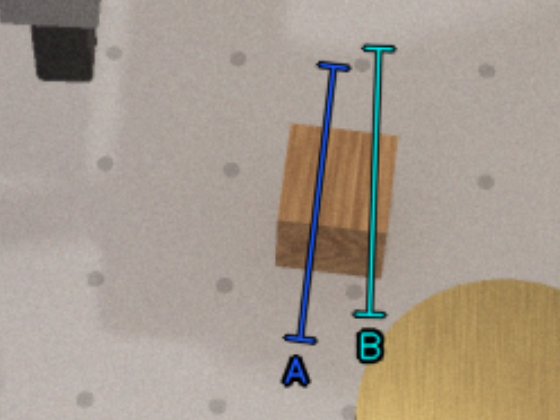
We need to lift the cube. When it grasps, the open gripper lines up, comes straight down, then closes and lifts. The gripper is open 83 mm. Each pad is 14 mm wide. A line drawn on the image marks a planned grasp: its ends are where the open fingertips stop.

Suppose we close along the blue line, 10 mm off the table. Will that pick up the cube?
Yes.
